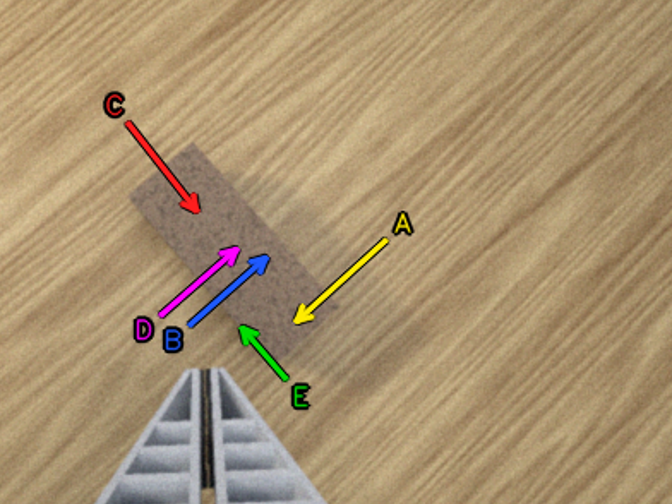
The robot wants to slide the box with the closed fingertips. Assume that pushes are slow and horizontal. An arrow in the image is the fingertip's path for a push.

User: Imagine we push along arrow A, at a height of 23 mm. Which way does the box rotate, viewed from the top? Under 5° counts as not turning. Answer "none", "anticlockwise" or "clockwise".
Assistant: clockwise
